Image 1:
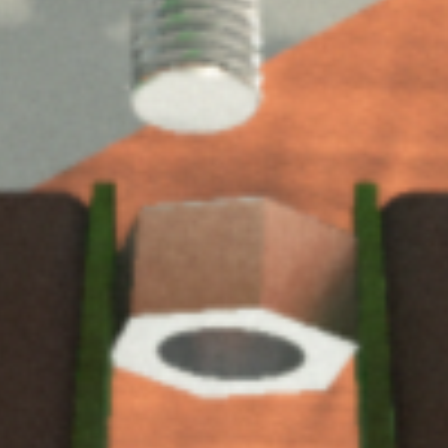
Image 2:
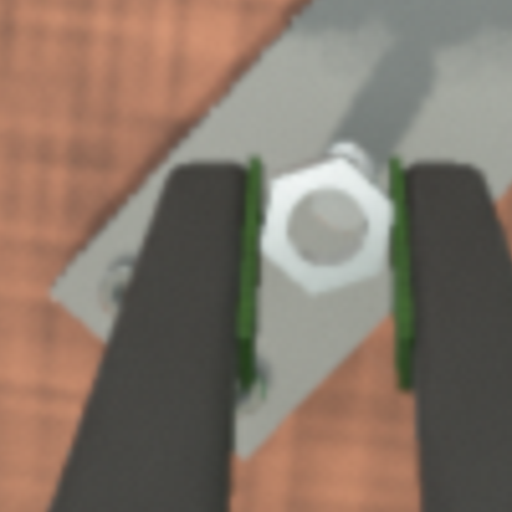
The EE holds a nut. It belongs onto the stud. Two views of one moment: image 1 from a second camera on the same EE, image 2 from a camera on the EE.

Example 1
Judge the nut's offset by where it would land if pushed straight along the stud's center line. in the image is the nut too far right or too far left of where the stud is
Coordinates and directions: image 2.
too far left

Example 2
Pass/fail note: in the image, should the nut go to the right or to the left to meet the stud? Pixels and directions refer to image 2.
To the right

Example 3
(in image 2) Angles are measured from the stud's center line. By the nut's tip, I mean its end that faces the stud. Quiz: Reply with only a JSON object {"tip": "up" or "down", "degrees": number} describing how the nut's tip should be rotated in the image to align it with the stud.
{"tip": "up", "degrees": 4}

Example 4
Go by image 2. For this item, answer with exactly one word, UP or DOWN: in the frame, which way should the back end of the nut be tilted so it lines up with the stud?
DOWN

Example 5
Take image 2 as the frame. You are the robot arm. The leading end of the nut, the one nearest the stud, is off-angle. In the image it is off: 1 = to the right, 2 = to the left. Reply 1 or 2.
2
